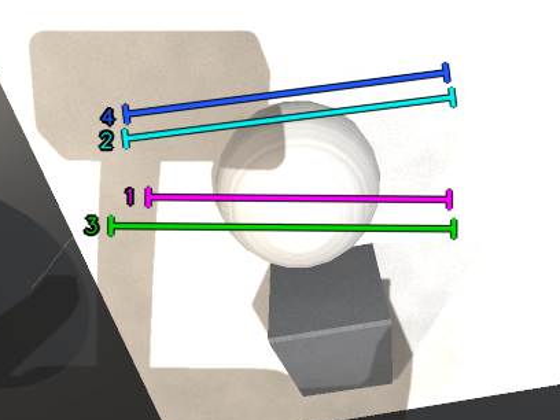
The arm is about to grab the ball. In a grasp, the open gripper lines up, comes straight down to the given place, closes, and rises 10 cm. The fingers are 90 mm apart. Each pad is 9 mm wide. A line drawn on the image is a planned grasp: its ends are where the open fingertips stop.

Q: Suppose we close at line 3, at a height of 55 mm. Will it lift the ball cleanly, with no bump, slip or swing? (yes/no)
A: no
